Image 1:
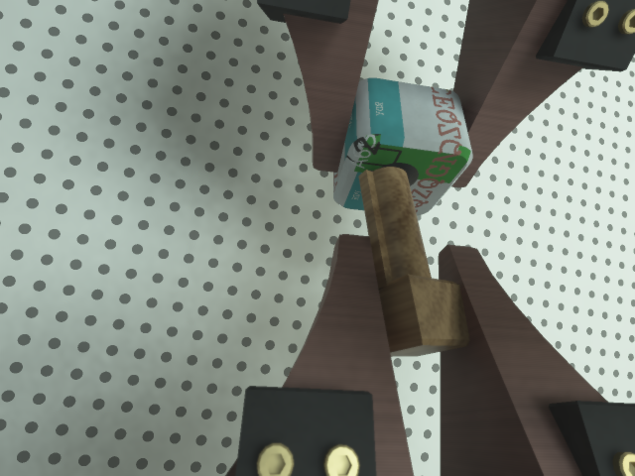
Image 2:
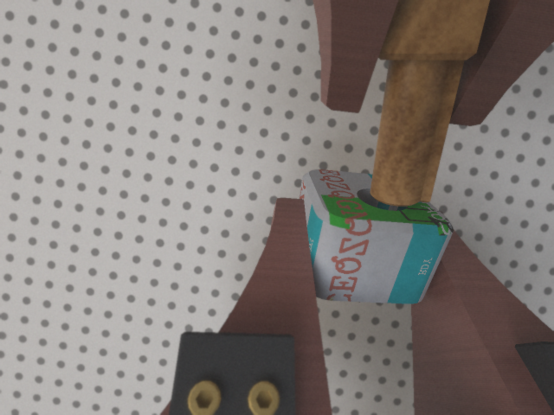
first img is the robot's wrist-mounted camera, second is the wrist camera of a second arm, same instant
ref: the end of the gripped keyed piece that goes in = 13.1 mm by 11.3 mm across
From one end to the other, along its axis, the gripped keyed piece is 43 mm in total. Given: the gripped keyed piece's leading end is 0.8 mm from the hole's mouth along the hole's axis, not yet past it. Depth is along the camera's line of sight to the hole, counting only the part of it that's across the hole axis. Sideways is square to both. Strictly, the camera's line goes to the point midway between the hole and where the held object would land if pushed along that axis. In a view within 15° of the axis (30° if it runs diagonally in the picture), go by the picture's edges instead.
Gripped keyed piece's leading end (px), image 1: (384, 178)
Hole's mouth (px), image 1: (394, 177)
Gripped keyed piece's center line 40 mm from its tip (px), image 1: (416, 337)
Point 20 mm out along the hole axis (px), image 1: (401, 246)
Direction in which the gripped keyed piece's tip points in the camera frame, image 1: [-0.09, -0.90, 0.43]
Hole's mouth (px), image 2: (381, 198)
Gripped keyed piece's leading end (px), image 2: (394, 197)
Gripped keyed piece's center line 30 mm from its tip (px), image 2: (420, 55)
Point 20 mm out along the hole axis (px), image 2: (408, 112)
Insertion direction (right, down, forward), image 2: [-0.12, 0.88, 0.45]
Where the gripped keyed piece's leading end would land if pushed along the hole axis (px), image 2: (393, 199)
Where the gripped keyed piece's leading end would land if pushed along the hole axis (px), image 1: (384, 176)
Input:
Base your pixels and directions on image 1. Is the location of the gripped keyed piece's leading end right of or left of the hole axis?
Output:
Left
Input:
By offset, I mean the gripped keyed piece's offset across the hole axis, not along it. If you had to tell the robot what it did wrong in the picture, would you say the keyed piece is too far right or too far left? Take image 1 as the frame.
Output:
I'd say it's too far left.
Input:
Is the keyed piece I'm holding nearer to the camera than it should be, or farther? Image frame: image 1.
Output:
It's nearer than it should be.
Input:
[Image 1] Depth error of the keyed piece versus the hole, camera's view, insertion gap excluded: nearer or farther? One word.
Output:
nearer
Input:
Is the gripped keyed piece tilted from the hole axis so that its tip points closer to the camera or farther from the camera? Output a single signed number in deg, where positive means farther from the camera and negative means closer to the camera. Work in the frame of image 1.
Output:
-4
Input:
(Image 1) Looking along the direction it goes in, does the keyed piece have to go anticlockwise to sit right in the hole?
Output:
Yes
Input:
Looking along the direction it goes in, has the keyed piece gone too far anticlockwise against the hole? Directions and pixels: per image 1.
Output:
No
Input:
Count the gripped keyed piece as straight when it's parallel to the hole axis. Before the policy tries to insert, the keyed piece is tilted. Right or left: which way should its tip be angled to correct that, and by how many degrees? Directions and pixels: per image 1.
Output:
Right, 6 degrees
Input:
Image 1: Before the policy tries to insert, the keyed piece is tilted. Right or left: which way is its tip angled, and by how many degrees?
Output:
Left, 6 degrees
